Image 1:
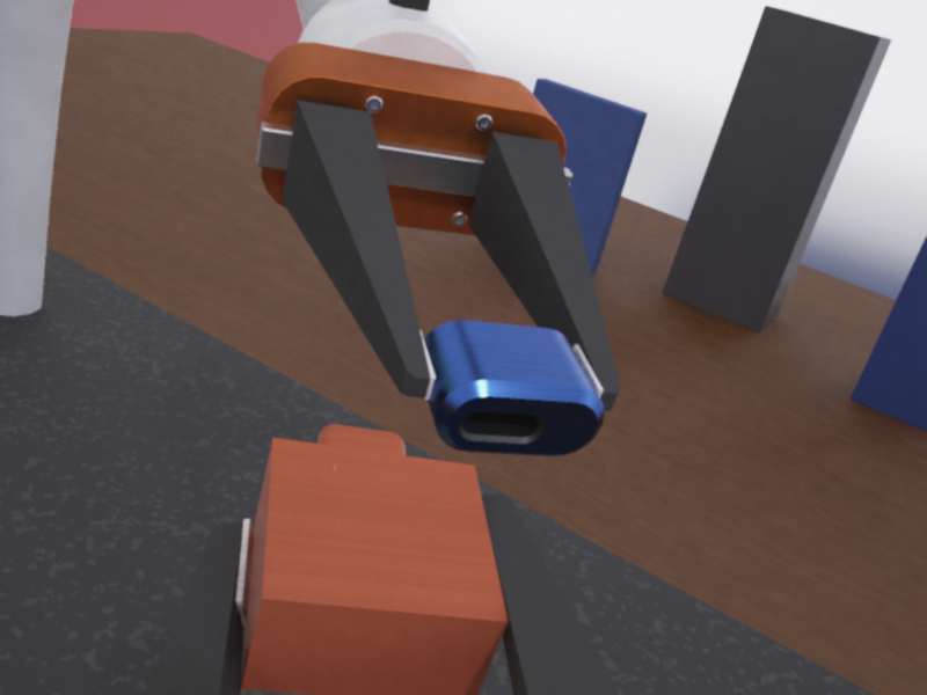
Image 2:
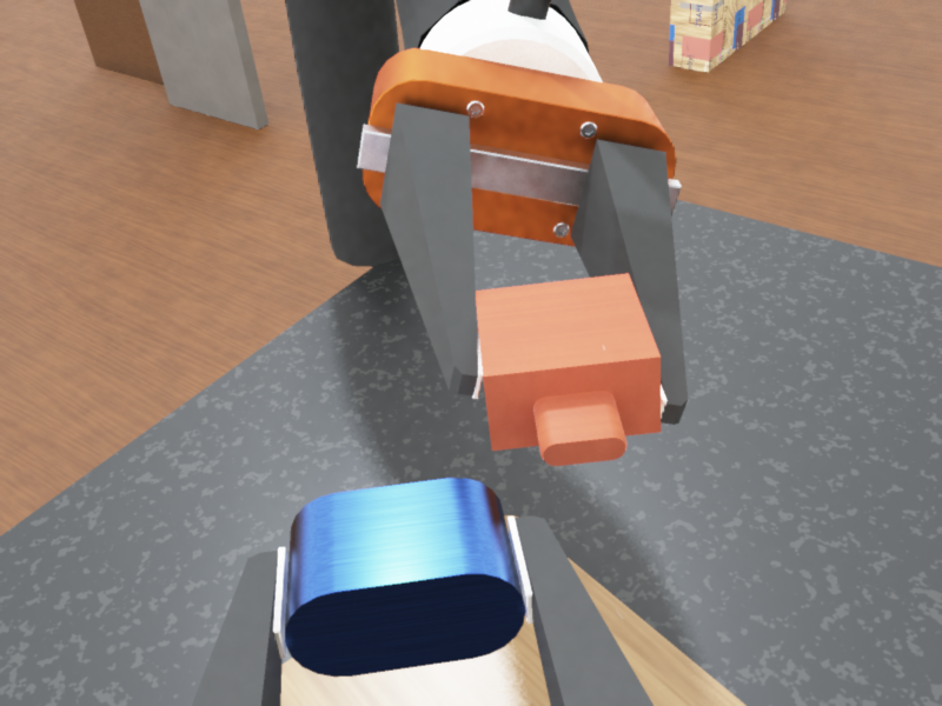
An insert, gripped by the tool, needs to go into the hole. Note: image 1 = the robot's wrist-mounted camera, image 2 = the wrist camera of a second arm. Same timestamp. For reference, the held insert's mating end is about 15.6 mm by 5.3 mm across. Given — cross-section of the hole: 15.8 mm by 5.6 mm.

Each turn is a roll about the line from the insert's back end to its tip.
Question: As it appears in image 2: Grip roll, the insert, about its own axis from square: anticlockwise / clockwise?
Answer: anticlockwise

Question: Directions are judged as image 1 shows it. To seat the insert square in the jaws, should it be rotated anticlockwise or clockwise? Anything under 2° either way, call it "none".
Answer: anticlockwise
